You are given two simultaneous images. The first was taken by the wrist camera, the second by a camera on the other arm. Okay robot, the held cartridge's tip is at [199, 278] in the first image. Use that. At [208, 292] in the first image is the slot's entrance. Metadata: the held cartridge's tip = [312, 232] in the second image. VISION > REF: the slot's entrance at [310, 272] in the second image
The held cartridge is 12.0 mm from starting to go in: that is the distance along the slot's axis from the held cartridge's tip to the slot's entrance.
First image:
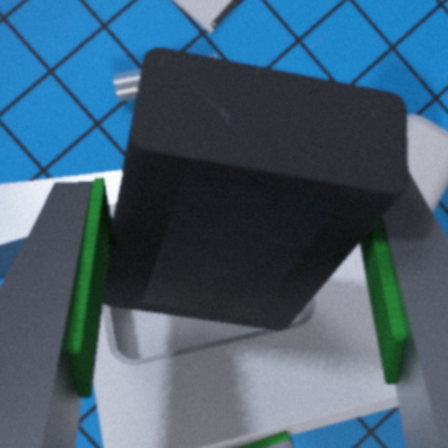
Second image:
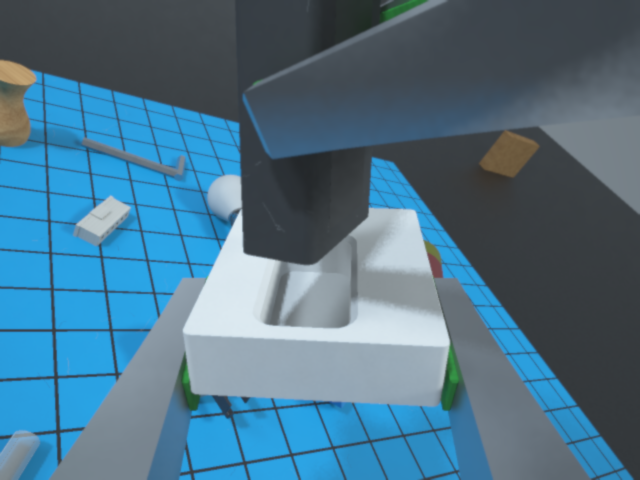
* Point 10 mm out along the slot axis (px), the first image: [210, 277]
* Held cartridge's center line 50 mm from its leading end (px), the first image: [256, 160]
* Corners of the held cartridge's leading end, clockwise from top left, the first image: [110, 225], [294, 254], [289, 333], [96, 305]
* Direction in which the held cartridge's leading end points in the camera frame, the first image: [-0.23, 0.51, 0.83]
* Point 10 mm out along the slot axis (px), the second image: [311, 235]
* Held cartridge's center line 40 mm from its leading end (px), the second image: [315, 43]
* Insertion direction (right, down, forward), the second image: [-0.01, 0.89, 0.46]
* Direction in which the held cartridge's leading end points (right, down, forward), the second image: [-0.02, 0.94, 0.34]
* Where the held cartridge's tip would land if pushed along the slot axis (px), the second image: [312, 277]
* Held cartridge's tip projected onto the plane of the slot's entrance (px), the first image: [197, 297]

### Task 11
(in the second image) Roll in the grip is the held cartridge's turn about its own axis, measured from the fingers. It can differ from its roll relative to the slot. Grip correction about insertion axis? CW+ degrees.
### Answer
-7°

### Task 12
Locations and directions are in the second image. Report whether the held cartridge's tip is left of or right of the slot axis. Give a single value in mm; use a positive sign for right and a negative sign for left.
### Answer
0

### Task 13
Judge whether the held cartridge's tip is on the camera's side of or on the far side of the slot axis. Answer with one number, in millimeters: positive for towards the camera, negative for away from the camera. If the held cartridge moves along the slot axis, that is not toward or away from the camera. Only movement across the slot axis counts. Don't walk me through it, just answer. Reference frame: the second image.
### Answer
2

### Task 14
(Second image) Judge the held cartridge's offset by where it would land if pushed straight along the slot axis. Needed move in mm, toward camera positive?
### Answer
-2 mm

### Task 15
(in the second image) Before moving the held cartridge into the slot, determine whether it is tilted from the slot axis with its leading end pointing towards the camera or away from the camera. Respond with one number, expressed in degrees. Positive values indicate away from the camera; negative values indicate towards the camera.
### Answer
-8

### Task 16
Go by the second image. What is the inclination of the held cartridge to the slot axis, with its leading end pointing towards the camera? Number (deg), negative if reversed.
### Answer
8

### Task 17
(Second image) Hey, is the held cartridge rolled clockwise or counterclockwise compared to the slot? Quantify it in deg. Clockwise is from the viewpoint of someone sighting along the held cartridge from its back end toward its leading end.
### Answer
Clockwise, 19°

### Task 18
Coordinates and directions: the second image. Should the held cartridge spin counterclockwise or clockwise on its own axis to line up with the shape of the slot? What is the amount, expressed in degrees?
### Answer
Counterclockwise, 19°

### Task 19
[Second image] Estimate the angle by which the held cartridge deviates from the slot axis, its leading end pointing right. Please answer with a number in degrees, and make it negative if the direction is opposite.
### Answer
-1

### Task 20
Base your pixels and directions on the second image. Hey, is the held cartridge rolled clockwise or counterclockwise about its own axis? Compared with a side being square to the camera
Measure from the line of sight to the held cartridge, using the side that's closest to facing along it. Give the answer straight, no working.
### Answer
Clockwise
